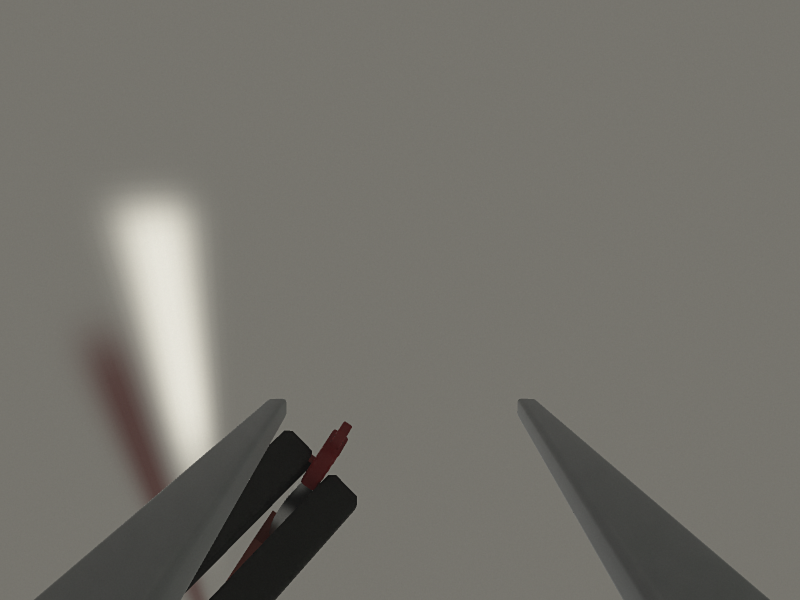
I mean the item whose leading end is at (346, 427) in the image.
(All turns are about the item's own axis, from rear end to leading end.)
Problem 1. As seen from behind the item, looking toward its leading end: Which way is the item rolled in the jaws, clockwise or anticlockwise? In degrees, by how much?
clockwise, 14.5°
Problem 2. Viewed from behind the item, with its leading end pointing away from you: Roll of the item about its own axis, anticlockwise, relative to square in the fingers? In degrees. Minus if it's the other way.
-14.5
